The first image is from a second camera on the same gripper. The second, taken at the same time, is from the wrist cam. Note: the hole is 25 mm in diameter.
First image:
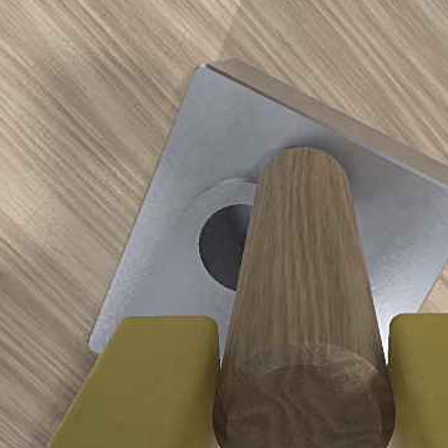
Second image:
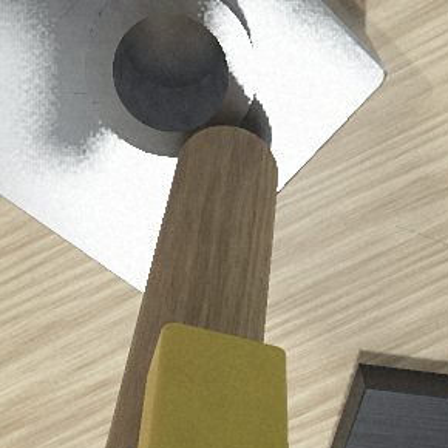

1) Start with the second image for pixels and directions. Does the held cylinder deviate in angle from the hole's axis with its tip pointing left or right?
right
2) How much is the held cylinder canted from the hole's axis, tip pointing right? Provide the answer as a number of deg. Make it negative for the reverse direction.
7
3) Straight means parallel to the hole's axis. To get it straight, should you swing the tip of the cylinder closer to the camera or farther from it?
farther
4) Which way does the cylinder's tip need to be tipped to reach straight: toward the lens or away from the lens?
Away from the lens, by 7°.
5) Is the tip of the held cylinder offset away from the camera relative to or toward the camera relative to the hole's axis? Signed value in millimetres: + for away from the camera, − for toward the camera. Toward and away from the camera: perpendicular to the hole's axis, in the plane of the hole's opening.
20.5
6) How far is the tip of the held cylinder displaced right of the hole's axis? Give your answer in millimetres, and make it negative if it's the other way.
11.9
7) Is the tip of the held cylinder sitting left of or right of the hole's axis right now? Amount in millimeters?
right, 11.9 mm
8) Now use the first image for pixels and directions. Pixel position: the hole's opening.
(244, 249)
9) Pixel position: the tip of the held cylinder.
(303, 190)
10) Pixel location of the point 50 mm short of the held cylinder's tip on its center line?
(303, 273)
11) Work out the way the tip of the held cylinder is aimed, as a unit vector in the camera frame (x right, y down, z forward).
[-0.07, -0.40, 0.91]
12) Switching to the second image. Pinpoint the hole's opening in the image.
(171, 75)
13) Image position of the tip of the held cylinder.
(228, 169)
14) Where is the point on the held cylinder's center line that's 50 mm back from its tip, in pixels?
(204, 307)
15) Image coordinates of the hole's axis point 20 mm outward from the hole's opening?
(169, 108)
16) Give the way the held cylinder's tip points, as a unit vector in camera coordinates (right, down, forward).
[0.06, -0.73, 0.68]
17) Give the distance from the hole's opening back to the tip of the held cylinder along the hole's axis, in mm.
1.8 mm
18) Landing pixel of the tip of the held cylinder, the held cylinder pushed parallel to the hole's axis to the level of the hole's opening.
(227, 165)
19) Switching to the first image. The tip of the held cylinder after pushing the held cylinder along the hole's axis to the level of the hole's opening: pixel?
(304, 188)
